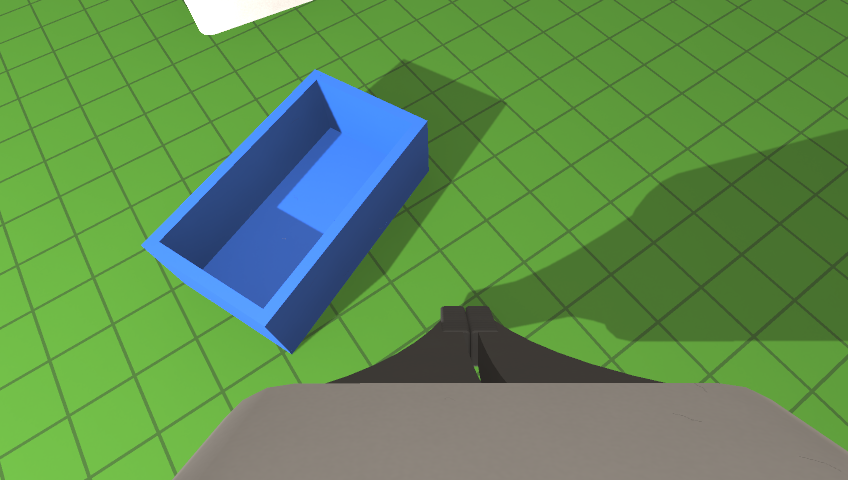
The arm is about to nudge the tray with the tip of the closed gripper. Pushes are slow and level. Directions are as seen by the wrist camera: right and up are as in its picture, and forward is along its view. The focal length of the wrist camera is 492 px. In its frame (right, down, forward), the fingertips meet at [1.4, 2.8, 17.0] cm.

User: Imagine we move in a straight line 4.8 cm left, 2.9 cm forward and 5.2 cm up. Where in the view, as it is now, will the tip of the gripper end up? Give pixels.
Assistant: [339, 179]

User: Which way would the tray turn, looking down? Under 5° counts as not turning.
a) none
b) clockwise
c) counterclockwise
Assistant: c

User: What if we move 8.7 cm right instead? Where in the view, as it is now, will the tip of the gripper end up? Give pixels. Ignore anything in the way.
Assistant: [717, 321]
